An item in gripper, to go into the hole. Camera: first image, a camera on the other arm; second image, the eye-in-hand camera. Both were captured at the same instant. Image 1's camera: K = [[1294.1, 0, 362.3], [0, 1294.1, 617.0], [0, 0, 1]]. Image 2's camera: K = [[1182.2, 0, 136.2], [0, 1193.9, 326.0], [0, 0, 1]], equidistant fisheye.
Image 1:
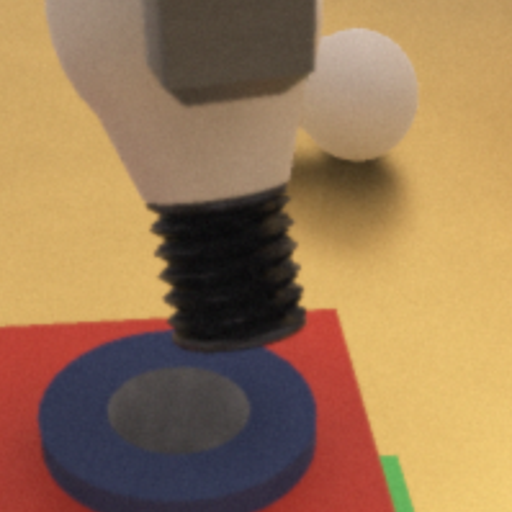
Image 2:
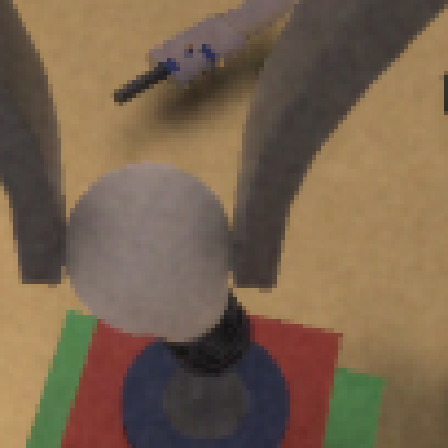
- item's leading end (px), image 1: (240, 333)
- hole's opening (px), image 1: (178, 409)
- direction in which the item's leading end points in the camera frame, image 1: [0.12, 0.88, 0.46]
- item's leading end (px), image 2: (213, 340)
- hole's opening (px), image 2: (205, 400)
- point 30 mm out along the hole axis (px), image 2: (218, 285)
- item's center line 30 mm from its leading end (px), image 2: (134, 228)
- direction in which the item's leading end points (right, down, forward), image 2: [0.37, 0.45, 0.81]
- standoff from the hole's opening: 7.2 mm
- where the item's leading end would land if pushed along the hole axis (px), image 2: (210, 365)
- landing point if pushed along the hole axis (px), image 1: (241, 402)
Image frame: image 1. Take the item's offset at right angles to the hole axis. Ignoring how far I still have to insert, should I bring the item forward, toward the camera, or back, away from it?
I should bring it forward.
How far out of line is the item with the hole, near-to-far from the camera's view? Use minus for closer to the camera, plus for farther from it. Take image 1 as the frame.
+0.8 mm
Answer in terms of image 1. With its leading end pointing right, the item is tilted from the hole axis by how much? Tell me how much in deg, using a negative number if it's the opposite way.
8
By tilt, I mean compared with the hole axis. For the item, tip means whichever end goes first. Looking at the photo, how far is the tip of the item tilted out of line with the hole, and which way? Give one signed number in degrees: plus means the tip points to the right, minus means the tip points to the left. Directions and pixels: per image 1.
8°
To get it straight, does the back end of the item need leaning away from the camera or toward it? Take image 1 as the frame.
Toward the camera
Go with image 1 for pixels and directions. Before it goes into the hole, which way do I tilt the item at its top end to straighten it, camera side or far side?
Camera side
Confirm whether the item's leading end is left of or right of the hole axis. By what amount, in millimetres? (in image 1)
right, 5.5 mm
